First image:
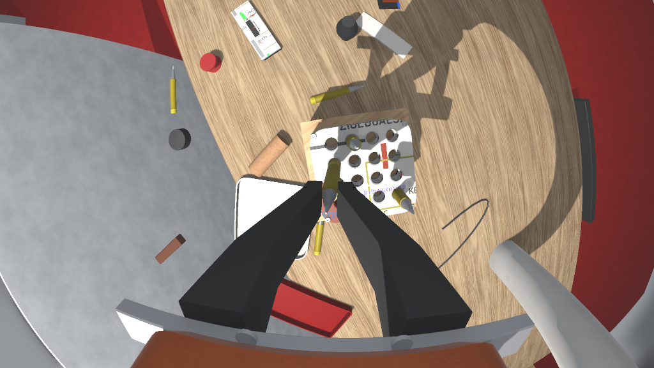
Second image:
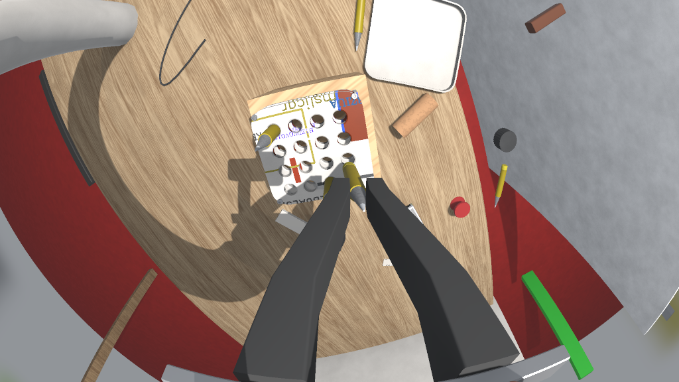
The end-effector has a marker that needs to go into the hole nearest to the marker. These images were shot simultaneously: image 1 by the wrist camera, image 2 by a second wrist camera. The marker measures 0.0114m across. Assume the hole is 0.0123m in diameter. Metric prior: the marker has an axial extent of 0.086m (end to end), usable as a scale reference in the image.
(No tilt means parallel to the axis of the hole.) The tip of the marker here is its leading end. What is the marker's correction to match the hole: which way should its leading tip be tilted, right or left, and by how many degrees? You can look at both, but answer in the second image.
Right, 4 degrees
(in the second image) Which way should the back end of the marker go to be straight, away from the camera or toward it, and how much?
Away from the camera, 7 degrees.
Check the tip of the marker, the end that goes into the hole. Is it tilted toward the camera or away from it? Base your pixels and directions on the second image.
Away from it
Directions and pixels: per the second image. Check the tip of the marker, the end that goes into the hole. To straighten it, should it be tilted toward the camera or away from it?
Toward the camera
